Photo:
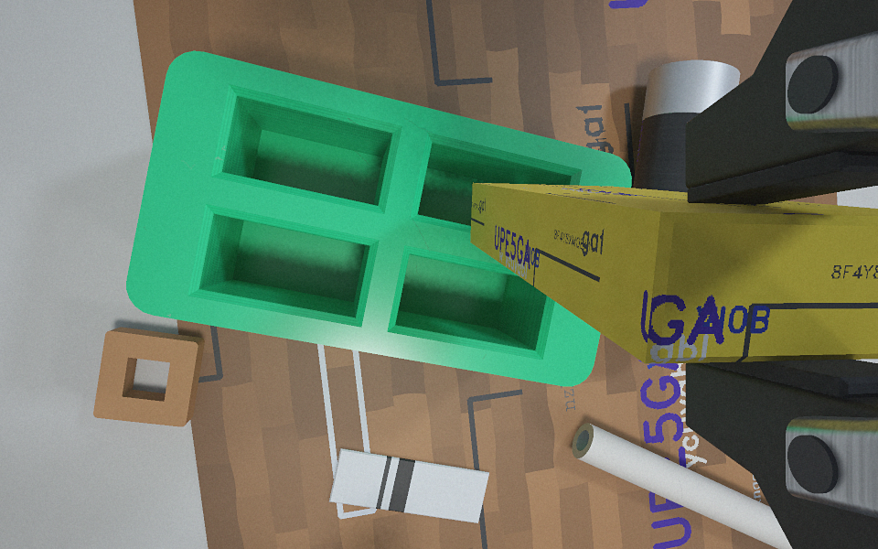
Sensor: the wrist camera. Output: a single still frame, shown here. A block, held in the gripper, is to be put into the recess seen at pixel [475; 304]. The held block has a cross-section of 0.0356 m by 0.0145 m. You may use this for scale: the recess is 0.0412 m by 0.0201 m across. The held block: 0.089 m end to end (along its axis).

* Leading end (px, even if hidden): (540, 213)
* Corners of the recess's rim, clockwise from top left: (410, 253), (551, 282), (537, 352), (395, 326)
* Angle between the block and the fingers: 10.9 deg
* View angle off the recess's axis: 14.1 deg
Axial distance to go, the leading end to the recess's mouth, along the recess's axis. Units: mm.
Can't tell exactly from nearly end-on: probably 11 to 28 mm. A look from the side would help.
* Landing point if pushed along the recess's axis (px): (520, 217)
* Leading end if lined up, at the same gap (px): (490, 311)
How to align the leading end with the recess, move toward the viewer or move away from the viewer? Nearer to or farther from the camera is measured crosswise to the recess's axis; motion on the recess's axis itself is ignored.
Toward
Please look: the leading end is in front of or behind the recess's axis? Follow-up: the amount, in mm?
10.2 mm behind
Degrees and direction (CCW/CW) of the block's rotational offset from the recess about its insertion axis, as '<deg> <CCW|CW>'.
11.2 CCW
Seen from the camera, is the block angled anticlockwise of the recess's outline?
Yes
